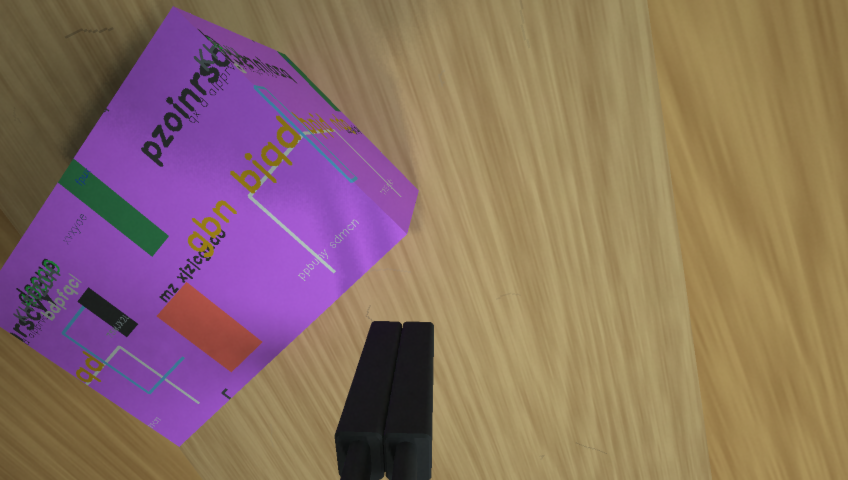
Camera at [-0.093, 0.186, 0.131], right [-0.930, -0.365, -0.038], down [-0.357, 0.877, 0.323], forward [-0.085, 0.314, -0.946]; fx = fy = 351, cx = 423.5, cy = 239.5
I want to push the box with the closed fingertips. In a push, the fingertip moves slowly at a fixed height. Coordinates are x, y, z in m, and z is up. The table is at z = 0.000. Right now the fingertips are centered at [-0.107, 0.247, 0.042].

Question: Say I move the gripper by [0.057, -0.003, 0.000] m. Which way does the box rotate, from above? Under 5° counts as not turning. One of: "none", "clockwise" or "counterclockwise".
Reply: none

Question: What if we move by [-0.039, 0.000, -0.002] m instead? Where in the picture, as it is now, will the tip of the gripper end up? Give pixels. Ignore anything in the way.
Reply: [519, 376]

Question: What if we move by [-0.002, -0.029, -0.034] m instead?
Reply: [443, 222]
